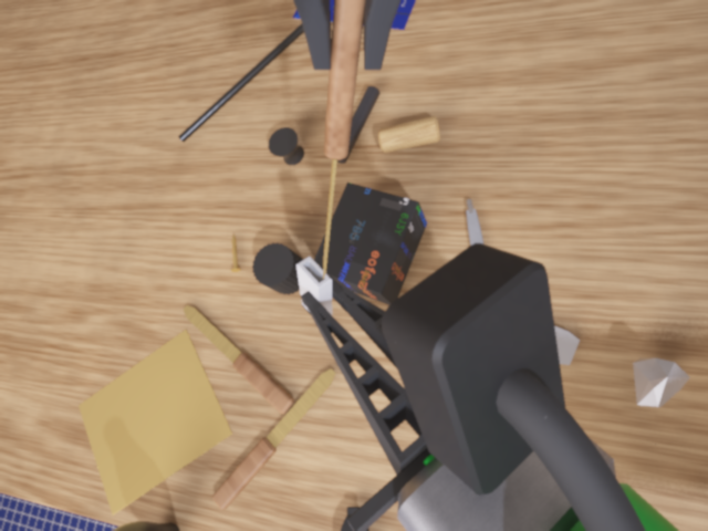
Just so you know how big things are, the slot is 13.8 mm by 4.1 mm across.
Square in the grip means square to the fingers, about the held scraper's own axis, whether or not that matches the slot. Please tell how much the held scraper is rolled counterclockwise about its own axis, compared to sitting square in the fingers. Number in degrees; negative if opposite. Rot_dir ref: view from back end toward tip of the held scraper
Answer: 0
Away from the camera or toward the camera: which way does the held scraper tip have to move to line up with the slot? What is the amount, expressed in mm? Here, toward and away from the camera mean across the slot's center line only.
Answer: away, 7.9 mm
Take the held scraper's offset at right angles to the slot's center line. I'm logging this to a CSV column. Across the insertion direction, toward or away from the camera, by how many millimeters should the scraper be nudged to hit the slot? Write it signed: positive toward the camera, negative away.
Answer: -7.9
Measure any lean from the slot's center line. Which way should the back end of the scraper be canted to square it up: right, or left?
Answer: It should be canted left.
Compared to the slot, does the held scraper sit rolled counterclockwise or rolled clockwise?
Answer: clockwise
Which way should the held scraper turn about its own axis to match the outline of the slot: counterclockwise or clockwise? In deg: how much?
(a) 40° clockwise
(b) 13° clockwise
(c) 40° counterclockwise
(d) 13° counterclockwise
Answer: c
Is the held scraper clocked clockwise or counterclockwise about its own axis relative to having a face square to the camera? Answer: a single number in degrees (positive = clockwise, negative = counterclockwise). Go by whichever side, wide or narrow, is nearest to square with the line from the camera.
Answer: -3
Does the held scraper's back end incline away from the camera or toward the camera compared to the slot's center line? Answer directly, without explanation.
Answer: away
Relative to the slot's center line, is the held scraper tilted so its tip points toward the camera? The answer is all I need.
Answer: yes
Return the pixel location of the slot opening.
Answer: (313, 271)
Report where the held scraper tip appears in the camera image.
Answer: (323, 275)
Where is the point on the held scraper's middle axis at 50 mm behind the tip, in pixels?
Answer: (331, 195)
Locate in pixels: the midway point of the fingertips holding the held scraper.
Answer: (347, 50)
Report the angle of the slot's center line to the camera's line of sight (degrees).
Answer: 31°
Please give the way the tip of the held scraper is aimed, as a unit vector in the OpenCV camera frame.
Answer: [-0.11, 0.64, 0.76]
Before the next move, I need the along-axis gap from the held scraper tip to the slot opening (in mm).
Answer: 9.7 mm
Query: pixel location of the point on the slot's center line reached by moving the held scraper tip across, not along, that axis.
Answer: (313, 261)
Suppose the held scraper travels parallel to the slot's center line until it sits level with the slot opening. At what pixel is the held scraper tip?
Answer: (324, 285)
